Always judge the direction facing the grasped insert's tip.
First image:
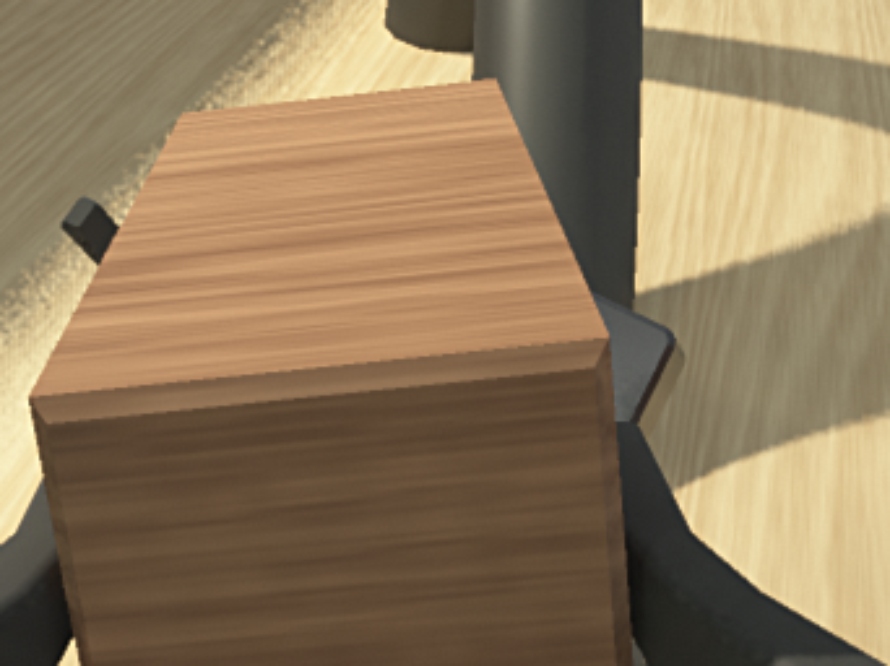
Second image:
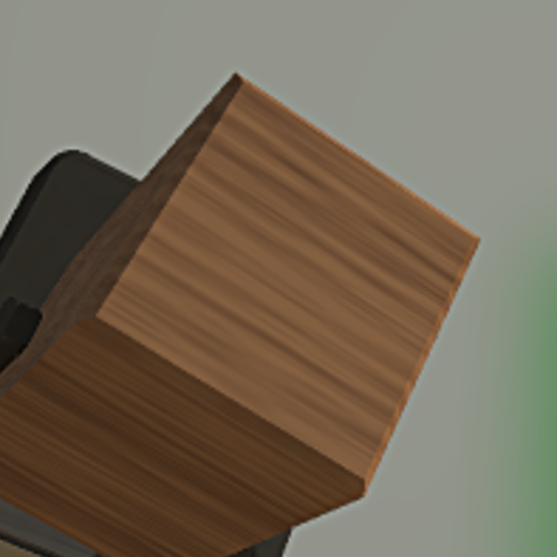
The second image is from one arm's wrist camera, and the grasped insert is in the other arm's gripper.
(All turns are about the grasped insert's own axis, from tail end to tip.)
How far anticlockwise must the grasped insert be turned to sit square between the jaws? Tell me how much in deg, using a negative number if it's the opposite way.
7

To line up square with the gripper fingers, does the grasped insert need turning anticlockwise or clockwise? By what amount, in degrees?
Anticlockwise, 7 degrees
